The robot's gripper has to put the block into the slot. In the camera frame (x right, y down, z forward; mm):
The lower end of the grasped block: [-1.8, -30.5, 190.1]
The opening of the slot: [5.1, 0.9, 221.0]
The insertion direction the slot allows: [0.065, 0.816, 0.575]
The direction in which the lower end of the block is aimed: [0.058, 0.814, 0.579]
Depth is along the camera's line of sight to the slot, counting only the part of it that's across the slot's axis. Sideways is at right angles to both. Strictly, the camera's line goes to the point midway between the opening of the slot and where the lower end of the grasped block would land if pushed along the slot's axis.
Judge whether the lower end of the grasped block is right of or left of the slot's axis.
left
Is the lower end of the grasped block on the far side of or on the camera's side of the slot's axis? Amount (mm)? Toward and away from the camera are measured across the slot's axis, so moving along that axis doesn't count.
camera's side, 7.1 mm
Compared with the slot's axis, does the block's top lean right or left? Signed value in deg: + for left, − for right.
0
